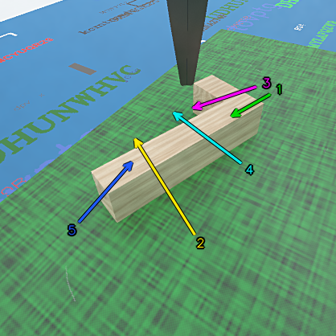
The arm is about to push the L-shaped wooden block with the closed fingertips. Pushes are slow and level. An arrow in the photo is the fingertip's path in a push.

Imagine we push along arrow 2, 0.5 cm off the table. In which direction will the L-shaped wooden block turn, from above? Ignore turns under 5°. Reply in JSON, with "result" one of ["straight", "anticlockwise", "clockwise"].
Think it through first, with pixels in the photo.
The push goes from (194, 233) to (135, 139).
In the photo, it goes mostly up.
The center of mass is at (194, 138). Projected to the push's height, it's at (194, 146).
The push's line passes left of the center of mass.
Pushing up, left of the center of mass, turns it clockwise.
Answer: {"result": "clockwise"}
